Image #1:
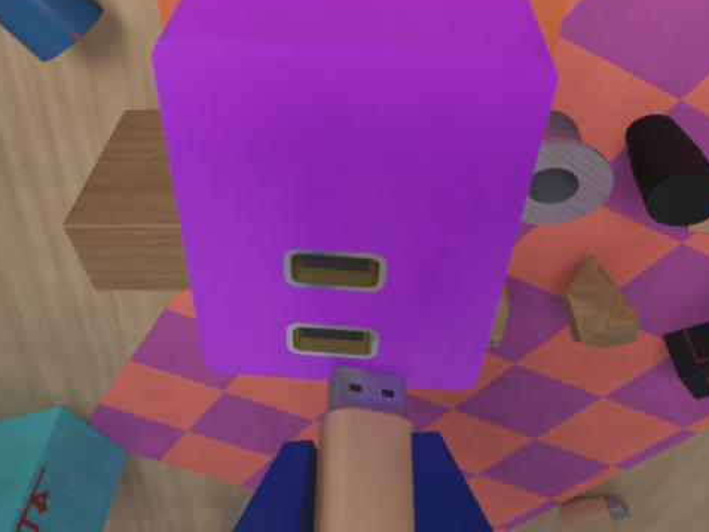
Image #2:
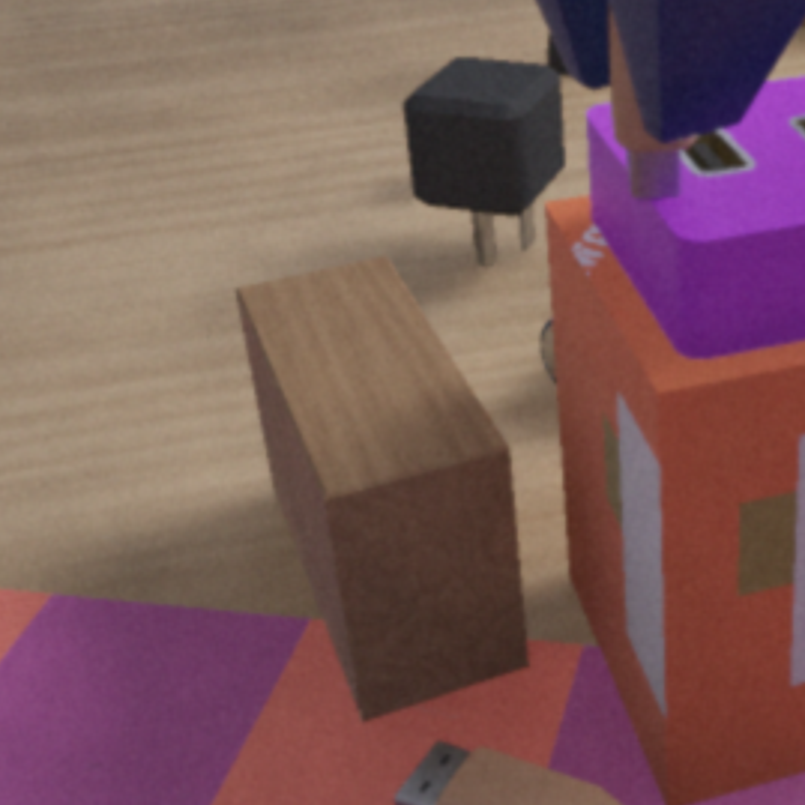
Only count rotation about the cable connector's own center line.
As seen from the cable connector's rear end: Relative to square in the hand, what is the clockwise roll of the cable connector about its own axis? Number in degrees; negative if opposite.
+26
